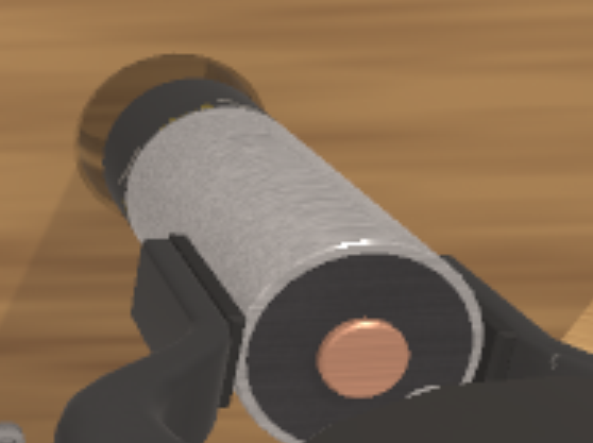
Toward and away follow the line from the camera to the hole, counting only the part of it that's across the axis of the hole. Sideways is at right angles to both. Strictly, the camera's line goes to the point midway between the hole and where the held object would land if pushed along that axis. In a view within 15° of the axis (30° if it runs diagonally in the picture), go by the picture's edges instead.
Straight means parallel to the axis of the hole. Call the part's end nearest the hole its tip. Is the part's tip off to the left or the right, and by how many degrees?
The left, 5°
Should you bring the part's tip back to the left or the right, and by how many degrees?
The right, 5°
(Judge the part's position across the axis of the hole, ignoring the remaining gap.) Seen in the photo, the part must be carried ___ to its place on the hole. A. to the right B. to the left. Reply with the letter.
B
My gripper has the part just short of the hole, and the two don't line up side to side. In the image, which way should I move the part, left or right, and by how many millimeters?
Left, 0.8 mm
